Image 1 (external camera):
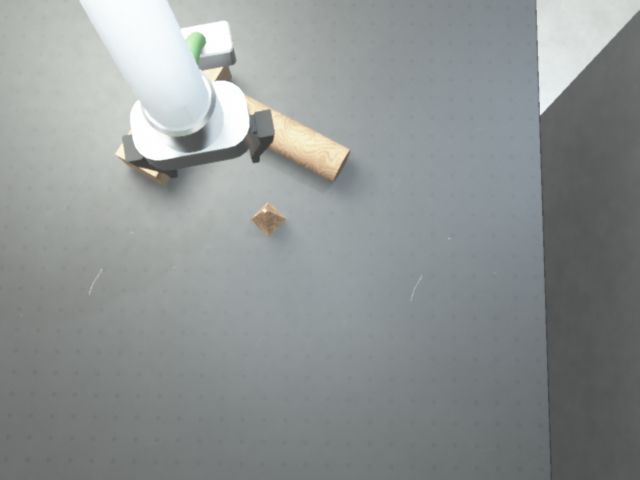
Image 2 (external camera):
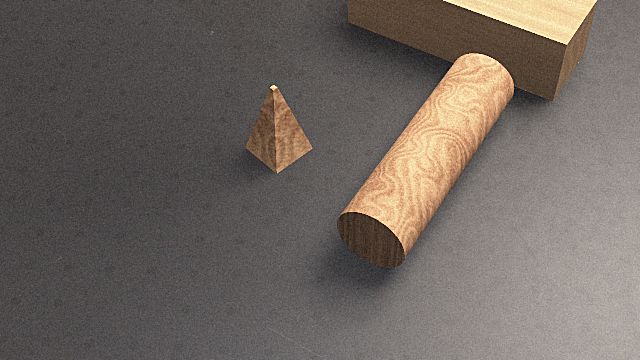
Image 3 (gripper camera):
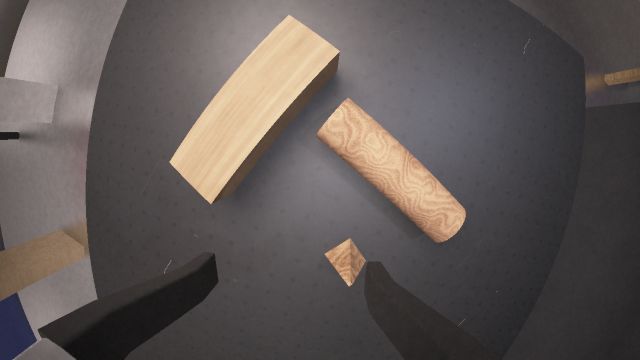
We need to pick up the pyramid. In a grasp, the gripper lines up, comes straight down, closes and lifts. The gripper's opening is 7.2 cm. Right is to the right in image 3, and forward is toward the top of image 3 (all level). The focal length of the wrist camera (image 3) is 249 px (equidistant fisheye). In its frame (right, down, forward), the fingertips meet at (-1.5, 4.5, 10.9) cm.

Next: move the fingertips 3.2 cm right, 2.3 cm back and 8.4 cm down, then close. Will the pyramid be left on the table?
Yes.

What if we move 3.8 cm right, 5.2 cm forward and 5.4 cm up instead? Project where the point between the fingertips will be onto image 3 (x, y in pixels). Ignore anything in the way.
(421, 179)

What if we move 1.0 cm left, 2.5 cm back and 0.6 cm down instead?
(272, 309)
